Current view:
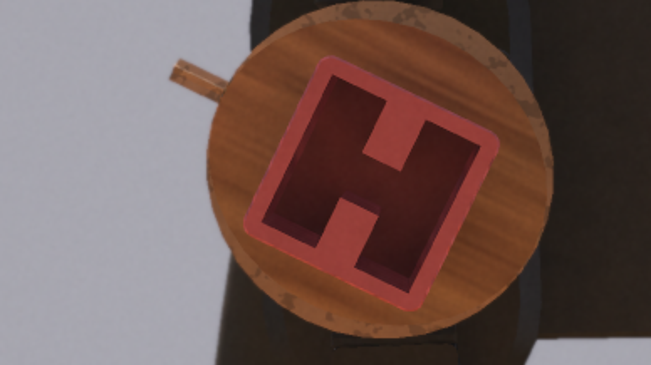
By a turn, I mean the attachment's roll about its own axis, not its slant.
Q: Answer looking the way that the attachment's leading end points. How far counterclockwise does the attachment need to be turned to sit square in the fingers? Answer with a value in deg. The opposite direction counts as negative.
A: -28
